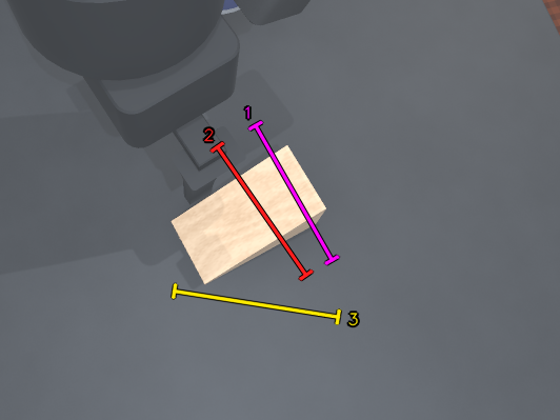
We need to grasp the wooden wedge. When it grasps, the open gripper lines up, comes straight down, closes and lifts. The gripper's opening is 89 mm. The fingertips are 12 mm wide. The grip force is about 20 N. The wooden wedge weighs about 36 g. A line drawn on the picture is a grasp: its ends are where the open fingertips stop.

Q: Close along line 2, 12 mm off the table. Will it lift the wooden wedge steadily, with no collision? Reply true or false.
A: true
